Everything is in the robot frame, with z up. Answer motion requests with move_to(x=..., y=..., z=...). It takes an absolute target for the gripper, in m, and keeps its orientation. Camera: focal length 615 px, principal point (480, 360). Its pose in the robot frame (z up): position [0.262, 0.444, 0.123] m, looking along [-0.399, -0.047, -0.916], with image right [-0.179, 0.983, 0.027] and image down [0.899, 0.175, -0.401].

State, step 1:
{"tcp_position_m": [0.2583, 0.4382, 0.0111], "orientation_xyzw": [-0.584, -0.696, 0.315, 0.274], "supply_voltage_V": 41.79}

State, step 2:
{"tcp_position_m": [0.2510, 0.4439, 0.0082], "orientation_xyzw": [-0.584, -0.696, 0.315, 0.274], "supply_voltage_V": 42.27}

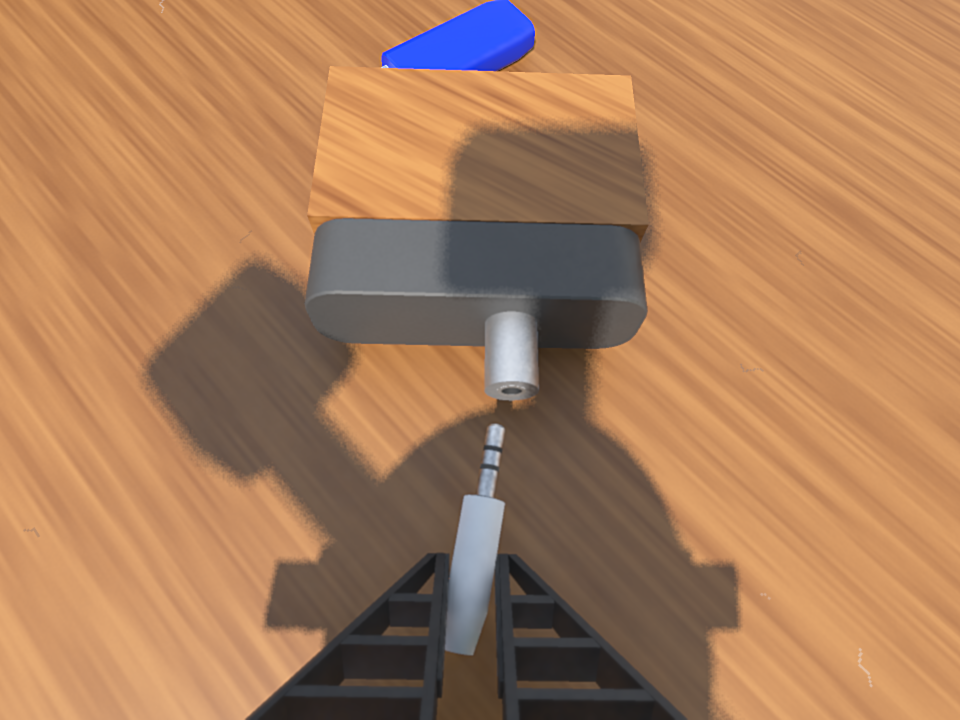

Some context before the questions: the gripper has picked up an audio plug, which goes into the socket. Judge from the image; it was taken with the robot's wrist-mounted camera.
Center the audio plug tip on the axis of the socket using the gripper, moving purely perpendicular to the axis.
move_to(x=0.2505, y=0.4469, z=0.0053)
